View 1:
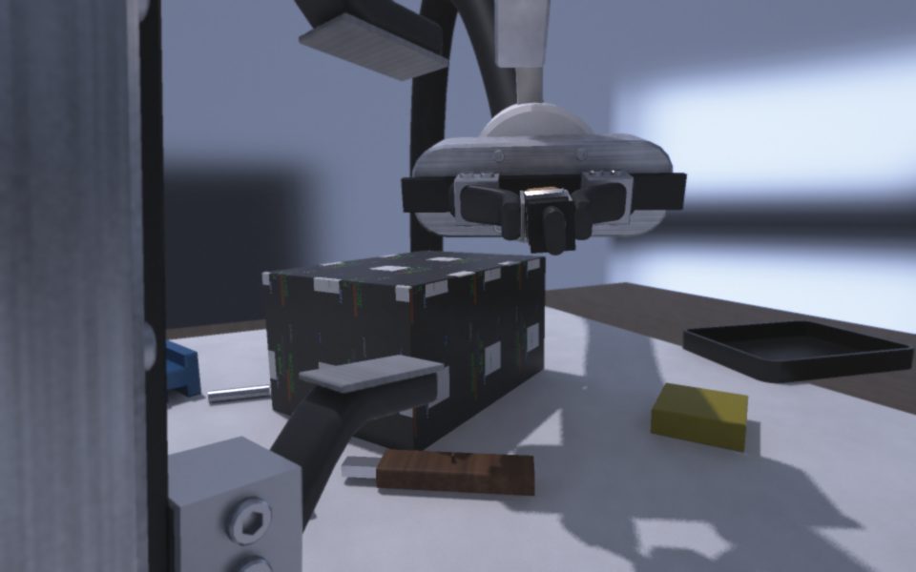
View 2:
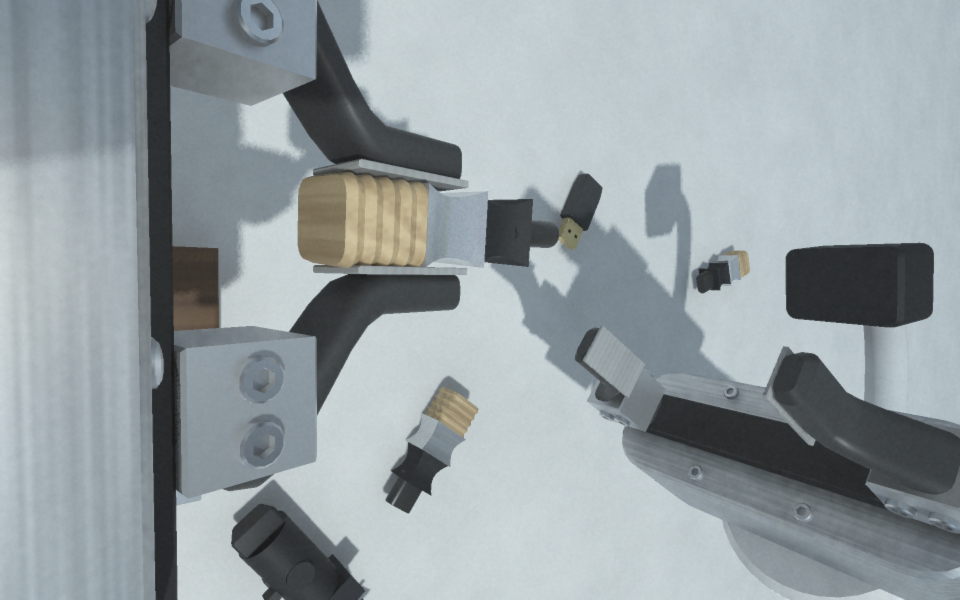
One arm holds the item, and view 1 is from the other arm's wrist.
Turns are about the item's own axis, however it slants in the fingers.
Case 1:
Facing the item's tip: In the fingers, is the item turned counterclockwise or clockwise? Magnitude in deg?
counterclockwise, 4°
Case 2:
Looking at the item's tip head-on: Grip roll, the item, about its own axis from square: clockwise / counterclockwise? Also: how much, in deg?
counterclockwise, 4°
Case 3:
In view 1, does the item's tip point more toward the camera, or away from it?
toward
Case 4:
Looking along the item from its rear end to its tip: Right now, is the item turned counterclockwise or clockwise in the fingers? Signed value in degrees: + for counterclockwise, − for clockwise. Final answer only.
-4
